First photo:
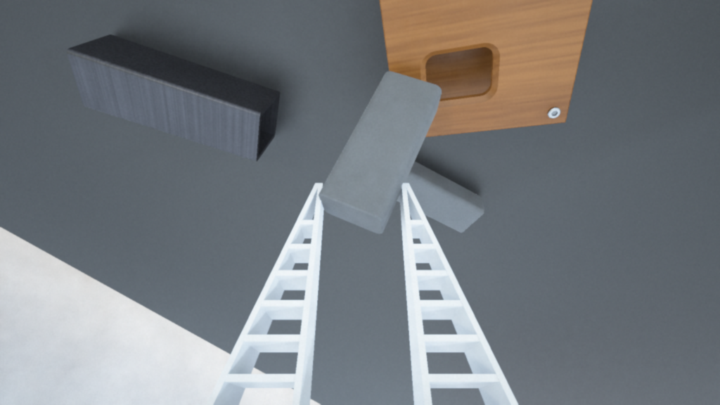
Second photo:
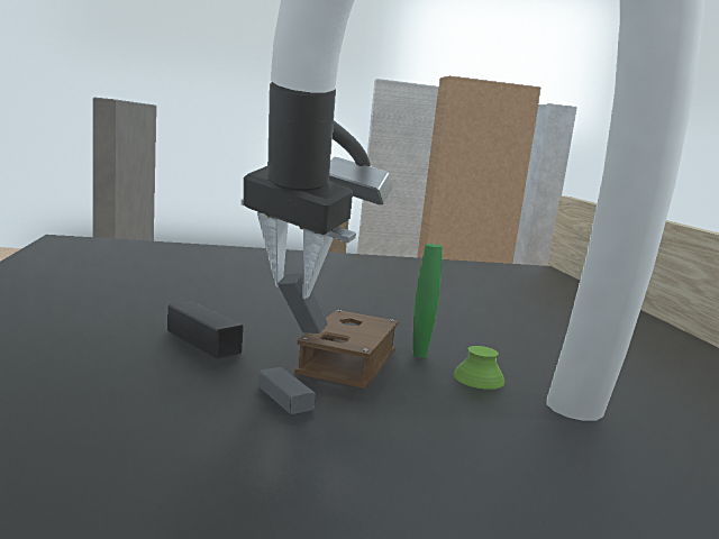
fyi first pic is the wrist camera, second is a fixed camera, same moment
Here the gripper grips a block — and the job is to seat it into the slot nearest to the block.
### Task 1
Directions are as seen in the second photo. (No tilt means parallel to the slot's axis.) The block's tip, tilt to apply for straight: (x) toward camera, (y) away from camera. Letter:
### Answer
x
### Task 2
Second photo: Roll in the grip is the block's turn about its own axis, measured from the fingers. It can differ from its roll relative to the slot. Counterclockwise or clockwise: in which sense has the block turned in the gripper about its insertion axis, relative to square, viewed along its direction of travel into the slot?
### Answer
Counterclockwise
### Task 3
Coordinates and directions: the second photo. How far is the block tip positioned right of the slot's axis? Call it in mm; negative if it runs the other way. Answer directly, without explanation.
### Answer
-18
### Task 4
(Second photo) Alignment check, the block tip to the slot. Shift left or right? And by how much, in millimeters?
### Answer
Right, 18 mm
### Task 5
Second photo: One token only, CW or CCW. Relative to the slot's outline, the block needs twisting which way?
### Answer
CCW
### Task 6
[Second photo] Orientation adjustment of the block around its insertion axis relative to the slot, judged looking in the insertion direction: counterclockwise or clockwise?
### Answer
counterclockwise
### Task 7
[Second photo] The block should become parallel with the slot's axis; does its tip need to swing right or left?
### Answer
Left
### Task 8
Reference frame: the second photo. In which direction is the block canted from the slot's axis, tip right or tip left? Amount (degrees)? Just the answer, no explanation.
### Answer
Right, 27.5°
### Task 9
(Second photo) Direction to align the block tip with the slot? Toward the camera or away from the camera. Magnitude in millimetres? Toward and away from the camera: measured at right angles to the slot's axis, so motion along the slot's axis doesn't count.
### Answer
Toward, 5 mm
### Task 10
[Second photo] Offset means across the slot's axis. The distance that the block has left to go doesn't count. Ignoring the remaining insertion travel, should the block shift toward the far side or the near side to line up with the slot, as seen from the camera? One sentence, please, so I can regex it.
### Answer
It should shift toward the near side.
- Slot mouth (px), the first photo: (459, 77)
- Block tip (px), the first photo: (411, 92)
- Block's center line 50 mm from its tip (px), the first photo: (359, 197)
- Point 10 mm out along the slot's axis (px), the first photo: (461, 87)
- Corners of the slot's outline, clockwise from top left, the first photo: (424, 58), (495, 46), (491, 96), (427, 104)
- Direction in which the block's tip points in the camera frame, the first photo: [0.41, -0.84, 0.34]
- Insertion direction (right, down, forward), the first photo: [0.14, -0.65, 0.75]
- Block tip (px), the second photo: (315, 328)
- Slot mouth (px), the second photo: (333, 337)
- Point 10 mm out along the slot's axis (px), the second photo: (334, 327)
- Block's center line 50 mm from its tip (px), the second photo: (293, 285)
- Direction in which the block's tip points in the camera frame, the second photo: [0.37, 0.82, 0.44]
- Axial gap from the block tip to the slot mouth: 6 mm
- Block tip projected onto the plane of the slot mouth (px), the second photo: (314, 333)
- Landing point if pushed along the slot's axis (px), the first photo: (412, 87)
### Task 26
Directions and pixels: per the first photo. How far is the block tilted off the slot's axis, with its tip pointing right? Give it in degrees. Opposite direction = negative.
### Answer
22.7
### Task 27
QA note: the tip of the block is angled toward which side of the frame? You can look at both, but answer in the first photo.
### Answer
Right
